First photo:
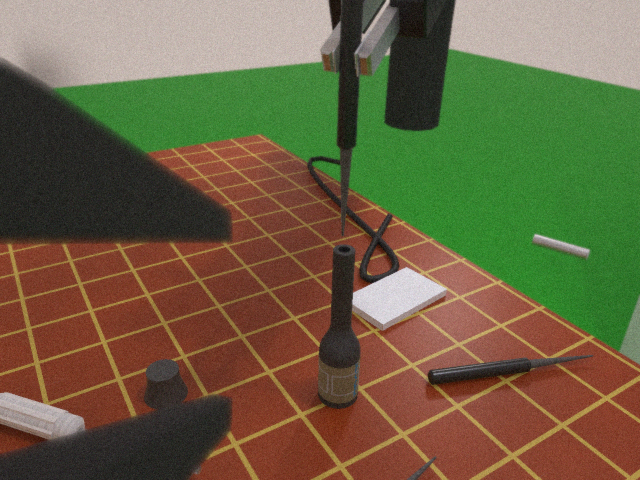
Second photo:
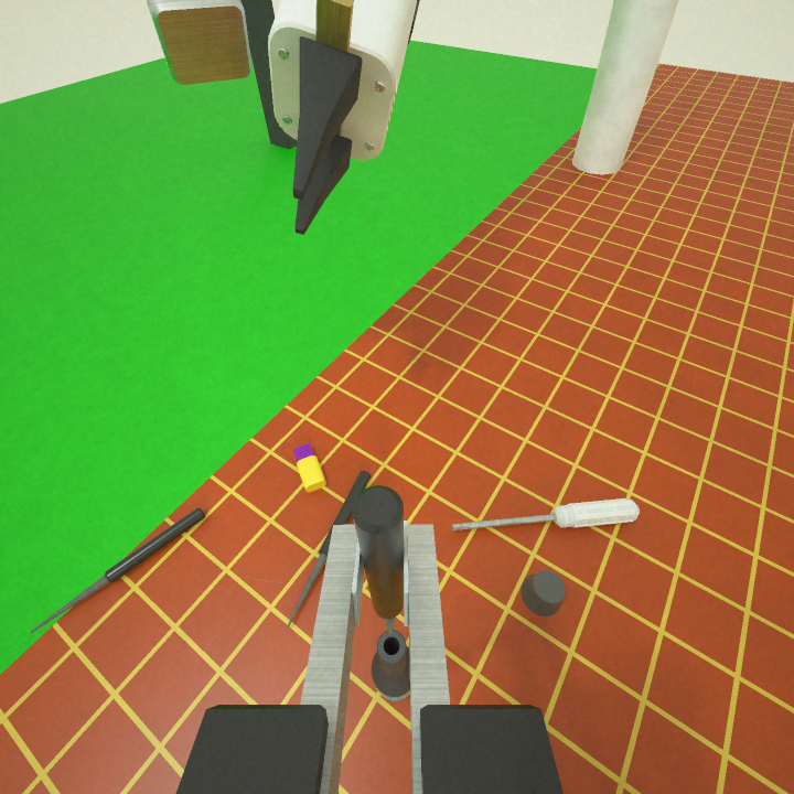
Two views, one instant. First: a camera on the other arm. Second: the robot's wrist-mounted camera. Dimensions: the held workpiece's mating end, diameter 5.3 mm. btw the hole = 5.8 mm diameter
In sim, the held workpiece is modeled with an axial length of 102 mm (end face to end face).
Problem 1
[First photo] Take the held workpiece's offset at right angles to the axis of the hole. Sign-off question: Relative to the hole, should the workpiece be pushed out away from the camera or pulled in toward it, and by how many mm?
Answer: Out away from the camera, 2.2 mm

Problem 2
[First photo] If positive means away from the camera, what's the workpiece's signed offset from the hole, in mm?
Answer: -2.2 mm

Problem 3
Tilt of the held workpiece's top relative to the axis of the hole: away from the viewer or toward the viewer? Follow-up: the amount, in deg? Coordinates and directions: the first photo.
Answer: 0°
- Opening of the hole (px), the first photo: [344, 249]
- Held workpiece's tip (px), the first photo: [342, 235]
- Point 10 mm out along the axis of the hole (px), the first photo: [345, 230]
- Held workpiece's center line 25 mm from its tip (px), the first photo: [344, 184]
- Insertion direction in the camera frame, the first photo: [-0.02, 0.88, 0.48]
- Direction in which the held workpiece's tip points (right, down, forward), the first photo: [-0.02, 0.88, 0.48]
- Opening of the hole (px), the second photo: [391, 645]
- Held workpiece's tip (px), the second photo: [391, 633]
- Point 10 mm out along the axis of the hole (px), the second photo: [390, 640]
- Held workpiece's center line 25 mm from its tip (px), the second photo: [389, 617]
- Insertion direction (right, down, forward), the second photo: [0.01, 0.63, 0.78]
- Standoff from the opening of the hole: 8.3 mm
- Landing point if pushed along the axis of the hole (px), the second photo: [392, 638]
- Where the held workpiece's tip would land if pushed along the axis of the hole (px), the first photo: [341, 251]
